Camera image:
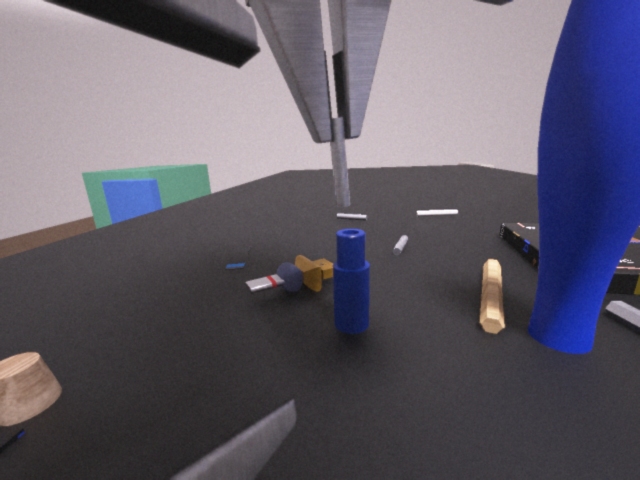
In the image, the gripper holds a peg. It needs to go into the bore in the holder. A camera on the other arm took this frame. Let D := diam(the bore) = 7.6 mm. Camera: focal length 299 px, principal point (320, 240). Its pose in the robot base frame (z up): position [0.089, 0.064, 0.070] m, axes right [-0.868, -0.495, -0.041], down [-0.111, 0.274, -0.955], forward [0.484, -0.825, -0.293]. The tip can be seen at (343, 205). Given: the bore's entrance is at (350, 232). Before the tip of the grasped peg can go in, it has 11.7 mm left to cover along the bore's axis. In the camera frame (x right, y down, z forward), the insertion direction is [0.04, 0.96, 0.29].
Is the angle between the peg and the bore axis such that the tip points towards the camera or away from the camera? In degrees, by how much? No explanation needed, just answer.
Away, 4°

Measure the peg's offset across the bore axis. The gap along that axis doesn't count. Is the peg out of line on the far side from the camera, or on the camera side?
On the far side from the camera, 3 mm.

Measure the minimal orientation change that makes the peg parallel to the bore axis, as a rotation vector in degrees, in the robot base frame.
[5, -2, 0]

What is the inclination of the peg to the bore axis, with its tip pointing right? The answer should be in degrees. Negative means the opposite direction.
4

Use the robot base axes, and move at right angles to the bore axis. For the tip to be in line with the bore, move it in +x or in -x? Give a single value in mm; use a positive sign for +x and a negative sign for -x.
-4

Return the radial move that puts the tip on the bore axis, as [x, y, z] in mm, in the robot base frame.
[-4.1, 1.6, 0.0]

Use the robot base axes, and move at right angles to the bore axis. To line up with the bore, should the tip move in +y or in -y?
+y

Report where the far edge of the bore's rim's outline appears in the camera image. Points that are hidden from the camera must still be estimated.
(350, 230)

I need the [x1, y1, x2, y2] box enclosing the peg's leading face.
[336, 203, 350, 207]

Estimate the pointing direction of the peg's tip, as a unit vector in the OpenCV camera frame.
[0.12, 0.93, 0.35]

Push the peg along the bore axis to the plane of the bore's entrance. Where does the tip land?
(343, 230)

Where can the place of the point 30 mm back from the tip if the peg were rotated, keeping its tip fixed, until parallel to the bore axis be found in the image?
(342, 134)
